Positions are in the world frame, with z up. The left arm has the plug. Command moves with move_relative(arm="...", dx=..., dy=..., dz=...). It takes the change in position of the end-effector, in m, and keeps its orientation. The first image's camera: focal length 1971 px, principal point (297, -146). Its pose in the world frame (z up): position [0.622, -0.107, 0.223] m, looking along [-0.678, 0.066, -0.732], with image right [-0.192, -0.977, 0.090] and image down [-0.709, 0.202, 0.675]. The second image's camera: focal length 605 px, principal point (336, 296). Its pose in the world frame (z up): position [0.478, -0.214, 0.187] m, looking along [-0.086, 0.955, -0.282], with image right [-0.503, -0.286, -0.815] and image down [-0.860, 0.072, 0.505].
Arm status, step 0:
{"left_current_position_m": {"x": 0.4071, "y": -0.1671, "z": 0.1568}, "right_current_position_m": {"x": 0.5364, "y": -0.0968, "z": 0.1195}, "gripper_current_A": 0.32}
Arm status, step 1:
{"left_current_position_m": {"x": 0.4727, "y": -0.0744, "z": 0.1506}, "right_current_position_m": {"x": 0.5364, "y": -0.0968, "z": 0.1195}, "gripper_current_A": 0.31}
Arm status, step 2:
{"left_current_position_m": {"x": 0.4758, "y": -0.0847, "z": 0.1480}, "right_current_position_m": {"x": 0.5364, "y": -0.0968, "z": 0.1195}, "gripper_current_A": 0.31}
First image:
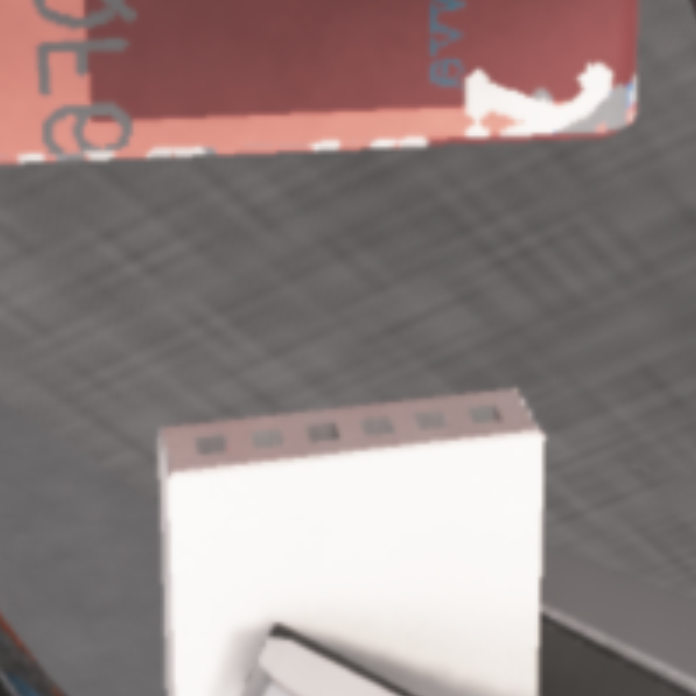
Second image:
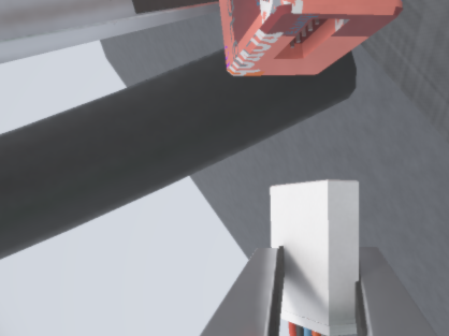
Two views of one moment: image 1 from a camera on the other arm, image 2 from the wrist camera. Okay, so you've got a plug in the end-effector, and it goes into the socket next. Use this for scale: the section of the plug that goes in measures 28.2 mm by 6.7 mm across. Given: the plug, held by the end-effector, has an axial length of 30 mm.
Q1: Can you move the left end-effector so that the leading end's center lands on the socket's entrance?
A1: move_relative(arm="left", dx=0.0246, dy=-0.0061, dz=-0.0125)

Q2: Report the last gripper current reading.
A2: 0.31 A
